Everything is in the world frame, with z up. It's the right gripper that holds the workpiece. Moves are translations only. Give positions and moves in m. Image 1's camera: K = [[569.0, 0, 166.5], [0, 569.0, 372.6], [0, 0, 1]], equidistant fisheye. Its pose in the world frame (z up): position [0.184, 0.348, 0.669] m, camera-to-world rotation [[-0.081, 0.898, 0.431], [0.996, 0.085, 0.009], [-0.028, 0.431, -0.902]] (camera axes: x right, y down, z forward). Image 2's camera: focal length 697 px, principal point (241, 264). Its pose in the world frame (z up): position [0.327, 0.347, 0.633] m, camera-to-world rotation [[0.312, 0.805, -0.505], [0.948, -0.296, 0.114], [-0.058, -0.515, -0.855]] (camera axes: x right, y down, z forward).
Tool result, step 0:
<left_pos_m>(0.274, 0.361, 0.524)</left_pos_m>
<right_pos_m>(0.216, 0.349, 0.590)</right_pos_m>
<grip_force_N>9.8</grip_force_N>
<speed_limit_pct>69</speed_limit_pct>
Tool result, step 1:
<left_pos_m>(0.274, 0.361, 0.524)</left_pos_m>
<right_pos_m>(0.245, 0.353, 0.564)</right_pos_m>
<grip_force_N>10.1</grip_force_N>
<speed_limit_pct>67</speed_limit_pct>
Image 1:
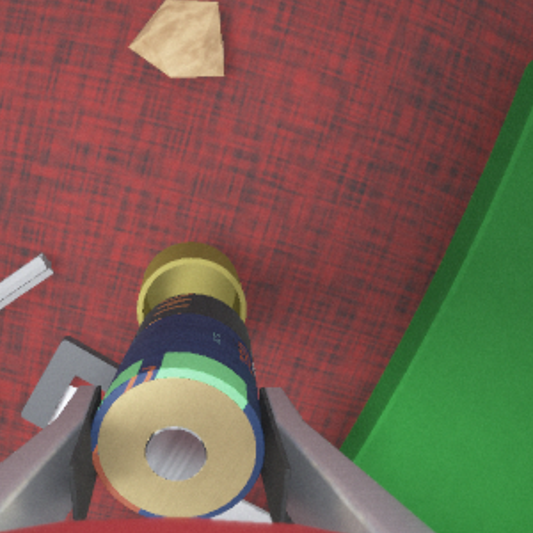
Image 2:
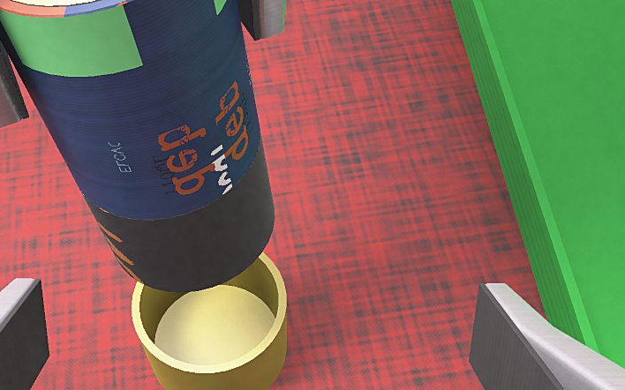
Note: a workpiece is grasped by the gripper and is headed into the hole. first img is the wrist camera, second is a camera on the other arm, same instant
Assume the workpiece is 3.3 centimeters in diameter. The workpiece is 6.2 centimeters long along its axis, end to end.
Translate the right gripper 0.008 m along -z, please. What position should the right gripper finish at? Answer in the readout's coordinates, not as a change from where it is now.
(0.245, 0.353, 0.556)

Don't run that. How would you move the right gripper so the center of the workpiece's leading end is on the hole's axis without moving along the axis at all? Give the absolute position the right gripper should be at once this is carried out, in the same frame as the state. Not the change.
(0.245, 0.353, 0.564)
